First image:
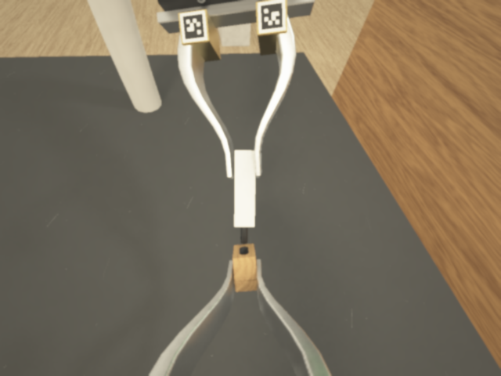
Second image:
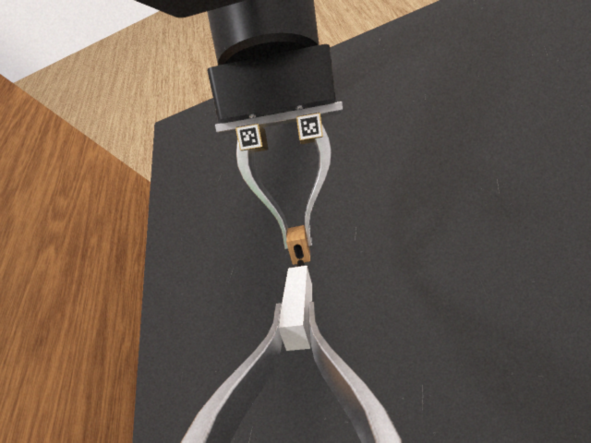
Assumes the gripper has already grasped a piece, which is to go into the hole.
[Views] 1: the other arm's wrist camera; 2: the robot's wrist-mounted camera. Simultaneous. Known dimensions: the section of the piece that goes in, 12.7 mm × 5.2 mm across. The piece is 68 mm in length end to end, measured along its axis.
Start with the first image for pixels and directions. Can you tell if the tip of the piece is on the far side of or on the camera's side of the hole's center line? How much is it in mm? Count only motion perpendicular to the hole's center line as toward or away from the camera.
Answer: 12.2 mm to the far side

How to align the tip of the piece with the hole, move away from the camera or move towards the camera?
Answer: Towards

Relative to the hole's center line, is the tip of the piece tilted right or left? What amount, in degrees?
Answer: 5° left

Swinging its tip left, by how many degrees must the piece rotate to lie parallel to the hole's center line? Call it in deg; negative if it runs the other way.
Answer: -5

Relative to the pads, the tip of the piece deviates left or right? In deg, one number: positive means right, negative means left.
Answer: -4

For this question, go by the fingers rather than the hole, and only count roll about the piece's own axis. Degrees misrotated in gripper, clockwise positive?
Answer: -9°

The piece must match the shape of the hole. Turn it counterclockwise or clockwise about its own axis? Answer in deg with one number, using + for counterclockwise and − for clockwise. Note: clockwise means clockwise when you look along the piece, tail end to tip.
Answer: -1

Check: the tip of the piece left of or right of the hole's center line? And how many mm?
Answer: 0.5 mm right

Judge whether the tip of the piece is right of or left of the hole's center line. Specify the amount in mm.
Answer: 0.5 mm right
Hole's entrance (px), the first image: [243, 250]
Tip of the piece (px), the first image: [243, 241]
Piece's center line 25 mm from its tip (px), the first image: [244, 209]
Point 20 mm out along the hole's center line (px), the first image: [242, 223]
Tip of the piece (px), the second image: [301, 265]
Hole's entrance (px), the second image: [298, 251]
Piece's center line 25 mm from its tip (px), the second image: [299, 286]
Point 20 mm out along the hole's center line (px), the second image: [298, 266]
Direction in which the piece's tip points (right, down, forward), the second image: [0.08, -0.43, 0.90]
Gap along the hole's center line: 2.1 mm
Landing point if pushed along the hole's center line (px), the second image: [301, 264]
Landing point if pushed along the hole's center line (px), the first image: [244, 243]
